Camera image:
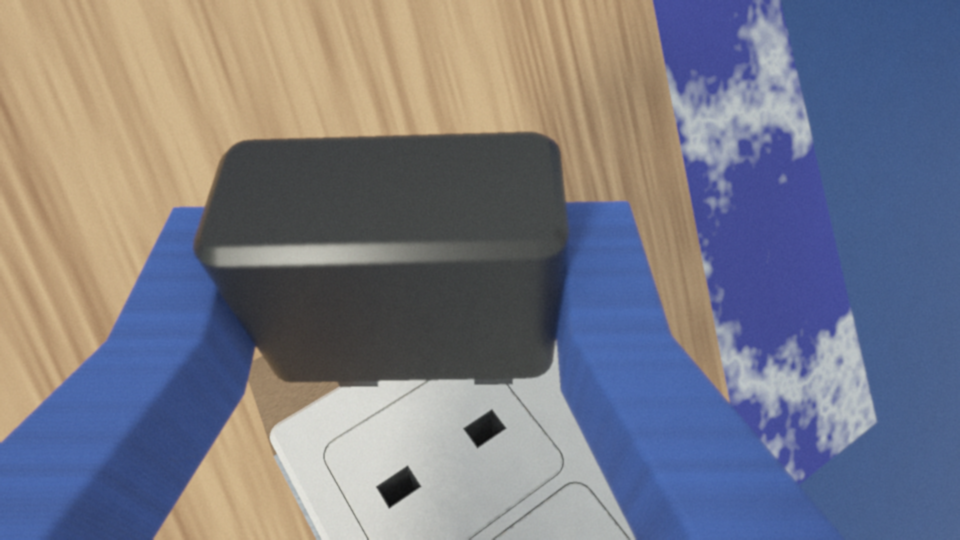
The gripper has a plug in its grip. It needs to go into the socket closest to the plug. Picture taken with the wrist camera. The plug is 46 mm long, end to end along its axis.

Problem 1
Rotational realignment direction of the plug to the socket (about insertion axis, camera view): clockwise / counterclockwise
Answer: counterclockwise

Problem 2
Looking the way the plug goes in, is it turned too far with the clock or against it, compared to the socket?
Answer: With it

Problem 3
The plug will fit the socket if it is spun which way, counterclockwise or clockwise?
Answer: counterclockwise
